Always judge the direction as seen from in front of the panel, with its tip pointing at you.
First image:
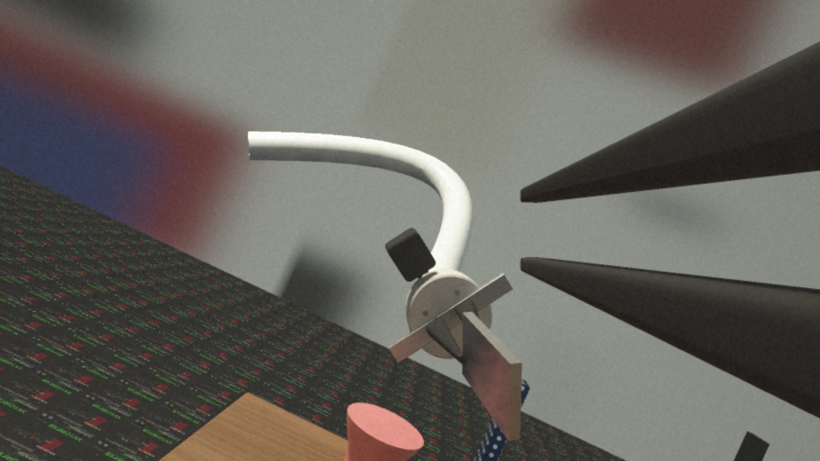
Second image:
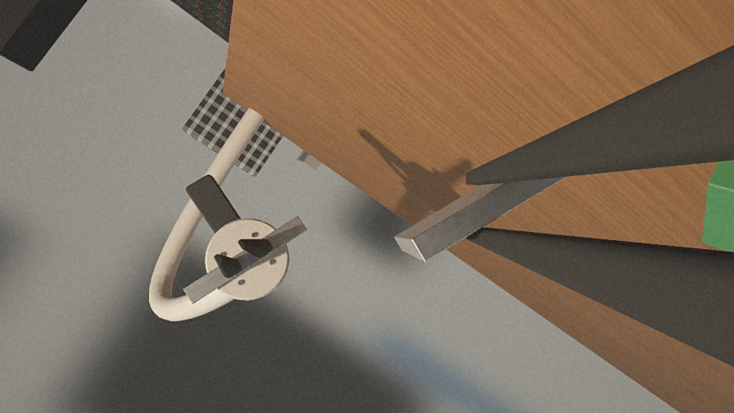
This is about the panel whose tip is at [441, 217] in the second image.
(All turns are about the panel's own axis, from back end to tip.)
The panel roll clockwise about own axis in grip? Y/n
yes
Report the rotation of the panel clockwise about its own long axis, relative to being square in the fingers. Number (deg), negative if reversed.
31
